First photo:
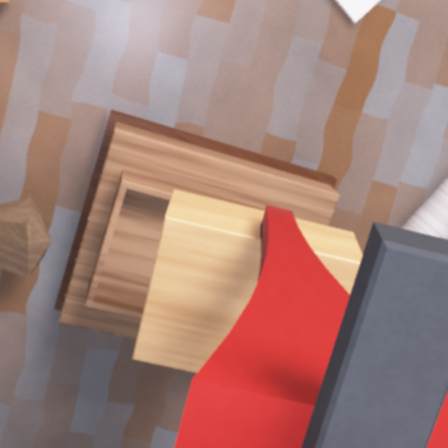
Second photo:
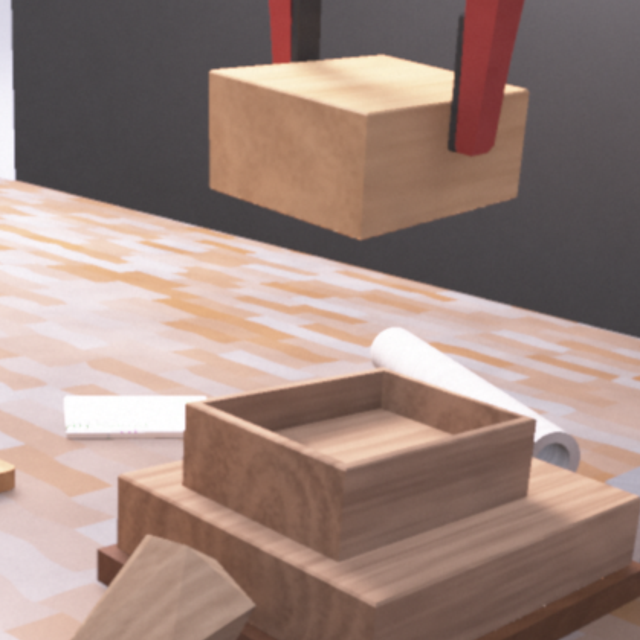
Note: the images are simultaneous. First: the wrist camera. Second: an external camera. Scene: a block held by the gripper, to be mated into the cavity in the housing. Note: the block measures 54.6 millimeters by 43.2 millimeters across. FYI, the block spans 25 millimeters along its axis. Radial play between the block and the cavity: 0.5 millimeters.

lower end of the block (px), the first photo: (247, 275)
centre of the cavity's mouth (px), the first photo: (184, 265)
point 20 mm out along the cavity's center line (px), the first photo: (188, 285)
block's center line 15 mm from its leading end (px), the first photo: (246, 297)
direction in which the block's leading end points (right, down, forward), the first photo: [-0.01, -0.29, 0.96]
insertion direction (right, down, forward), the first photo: [-0.16, -0.24, 0.96]
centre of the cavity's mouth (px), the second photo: (367, 410)
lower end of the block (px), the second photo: (369, 193)
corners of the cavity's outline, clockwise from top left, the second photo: (201, 402), (384, 370), (522, 417), (346, 463)
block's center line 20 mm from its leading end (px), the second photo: (374, 103)
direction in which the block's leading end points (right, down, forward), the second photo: [-0.11, 0.88, 0.46]
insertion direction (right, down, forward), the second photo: [-0.12, 0.94, 0.31]
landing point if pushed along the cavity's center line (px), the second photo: (354, 384)
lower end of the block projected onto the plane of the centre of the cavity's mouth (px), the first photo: (228, 232)
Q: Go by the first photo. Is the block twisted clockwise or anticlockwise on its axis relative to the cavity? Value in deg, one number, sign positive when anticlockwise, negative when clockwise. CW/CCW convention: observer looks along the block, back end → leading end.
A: 4
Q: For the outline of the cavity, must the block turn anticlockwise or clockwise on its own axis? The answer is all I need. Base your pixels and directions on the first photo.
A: clockwise
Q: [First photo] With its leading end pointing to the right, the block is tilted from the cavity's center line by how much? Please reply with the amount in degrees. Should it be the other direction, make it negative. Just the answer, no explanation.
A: 9
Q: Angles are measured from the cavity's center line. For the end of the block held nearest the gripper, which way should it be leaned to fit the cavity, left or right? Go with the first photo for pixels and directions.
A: right
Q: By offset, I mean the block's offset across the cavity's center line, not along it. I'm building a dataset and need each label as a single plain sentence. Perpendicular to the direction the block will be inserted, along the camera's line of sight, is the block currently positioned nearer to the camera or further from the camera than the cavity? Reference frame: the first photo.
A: It is positioned nearer to the camera.
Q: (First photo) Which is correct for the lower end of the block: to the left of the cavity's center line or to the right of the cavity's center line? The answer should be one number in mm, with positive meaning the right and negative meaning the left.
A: 18.9
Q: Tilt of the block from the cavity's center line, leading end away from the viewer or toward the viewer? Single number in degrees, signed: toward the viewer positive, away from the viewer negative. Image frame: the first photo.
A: 1
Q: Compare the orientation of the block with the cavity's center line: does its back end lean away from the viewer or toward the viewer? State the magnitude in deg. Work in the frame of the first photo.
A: away, 1°
